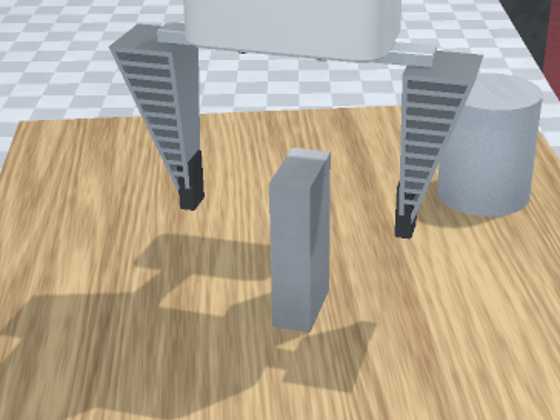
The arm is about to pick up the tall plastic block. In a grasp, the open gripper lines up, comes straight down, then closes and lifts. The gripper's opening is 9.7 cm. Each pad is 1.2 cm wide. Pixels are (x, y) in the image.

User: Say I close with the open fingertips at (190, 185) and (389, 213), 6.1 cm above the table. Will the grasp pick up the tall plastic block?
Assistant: Yes
